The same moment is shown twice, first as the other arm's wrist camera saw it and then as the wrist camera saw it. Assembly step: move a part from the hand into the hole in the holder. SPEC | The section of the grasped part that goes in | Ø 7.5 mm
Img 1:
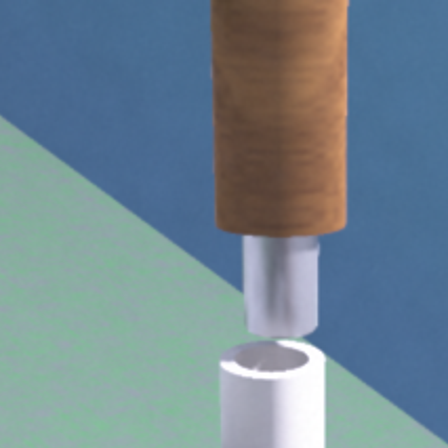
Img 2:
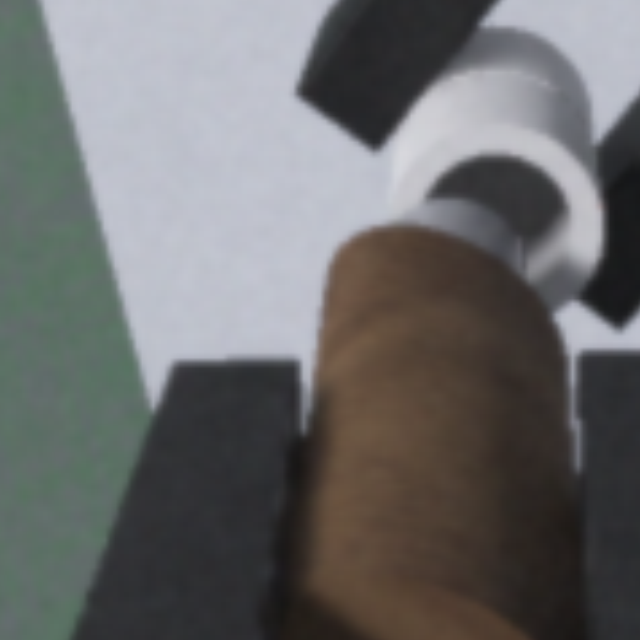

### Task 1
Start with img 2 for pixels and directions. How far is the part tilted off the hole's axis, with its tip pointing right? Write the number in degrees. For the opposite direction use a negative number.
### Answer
0.0
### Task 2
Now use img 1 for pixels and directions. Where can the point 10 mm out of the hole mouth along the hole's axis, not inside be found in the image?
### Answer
(271, 263)
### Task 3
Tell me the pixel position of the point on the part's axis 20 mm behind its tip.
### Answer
(279, 131)
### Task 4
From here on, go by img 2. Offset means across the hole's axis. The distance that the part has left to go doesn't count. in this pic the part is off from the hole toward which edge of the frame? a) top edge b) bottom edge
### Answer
b
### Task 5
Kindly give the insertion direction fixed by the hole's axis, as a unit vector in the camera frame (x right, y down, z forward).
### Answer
[-0.02, -0.29, 0.96]
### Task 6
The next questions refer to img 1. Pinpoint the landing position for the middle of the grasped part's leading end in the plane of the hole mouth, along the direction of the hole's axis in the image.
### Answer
(281, 349)
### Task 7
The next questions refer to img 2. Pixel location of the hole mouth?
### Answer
(495, 228)
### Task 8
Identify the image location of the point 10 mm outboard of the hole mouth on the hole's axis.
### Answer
(495, 281)
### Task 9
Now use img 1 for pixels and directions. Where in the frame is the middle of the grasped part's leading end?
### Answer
(280, 326)
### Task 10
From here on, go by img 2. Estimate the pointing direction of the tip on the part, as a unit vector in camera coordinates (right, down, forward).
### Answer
[-0.02, -0.29, 0.96]
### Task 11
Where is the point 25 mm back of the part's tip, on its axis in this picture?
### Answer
(445, 417)
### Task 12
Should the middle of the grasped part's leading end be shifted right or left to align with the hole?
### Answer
Right
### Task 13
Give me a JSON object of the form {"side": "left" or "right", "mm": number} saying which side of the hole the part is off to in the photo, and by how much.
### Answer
{"side": "left", "mm": 2.3}
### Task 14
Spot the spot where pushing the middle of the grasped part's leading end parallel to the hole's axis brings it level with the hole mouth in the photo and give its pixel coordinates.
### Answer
(450, 257)
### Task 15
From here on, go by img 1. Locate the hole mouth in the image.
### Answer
(271, 358)
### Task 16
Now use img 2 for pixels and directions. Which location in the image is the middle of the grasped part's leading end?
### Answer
(449, 271)
